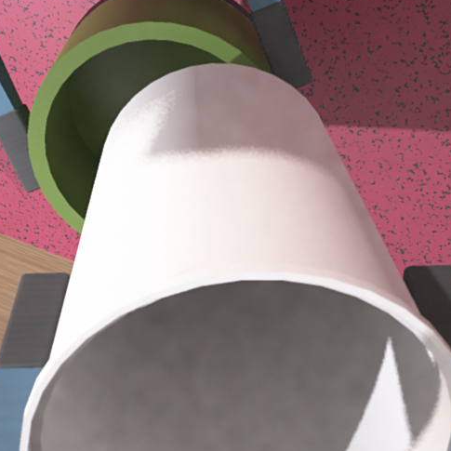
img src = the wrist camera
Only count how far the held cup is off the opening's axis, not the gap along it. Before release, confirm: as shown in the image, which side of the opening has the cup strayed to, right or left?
Right
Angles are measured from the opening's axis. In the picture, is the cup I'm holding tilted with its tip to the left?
Yes
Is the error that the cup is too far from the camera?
No
